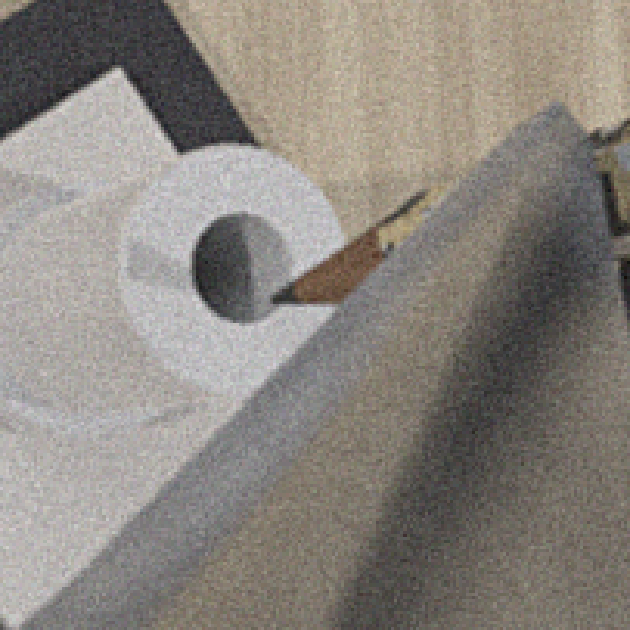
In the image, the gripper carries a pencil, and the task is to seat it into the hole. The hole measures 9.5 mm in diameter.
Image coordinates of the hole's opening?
(242, 267)
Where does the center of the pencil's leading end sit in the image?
(273, 299)
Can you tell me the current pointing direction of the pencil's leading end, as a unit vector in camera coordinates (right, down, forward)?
[-0.68, 0.26, 0.68]
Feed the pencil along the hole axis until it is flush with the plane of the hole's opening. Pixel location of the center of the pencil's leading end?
(262, 302)
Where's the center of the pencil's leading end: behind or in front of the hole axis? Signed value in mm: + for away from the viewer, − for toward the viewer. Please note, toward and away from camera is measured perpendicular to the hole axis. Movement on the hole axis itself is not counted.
1.1
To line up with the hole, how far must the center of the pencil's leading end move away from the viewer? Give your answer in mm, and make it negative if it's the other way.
-1.1
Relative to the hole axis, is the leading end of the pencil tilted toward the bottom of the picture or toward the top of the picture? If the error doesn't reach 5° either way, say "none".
none
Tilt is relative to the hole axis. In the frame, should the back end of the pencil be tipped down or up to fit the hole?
down
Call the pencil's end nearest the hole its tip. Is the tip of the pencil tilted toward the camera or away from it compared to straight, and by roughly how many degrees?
Toward the camera, 5°
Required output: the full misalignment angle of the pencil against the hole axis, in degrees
6°
